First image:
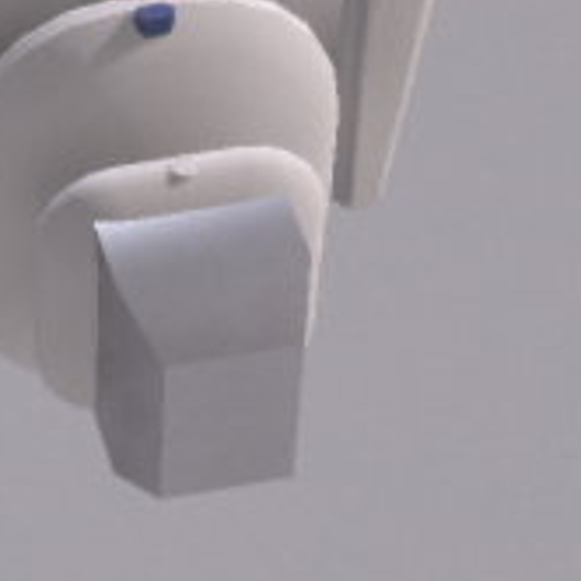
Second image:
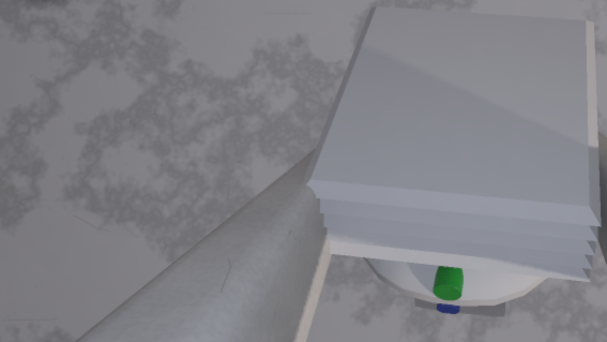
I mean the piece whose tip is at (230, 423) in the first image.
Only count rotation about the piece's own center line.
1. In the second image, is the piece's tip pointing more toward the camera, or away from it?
away
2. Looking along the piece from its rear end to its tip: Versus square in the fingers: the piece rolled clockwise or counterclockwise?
clockwise
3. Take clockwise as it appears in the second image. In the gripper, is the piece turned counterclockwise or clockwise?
clockwise
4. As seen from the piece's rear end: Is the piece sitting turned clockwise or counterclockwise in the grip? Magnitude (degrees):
8° clockwise
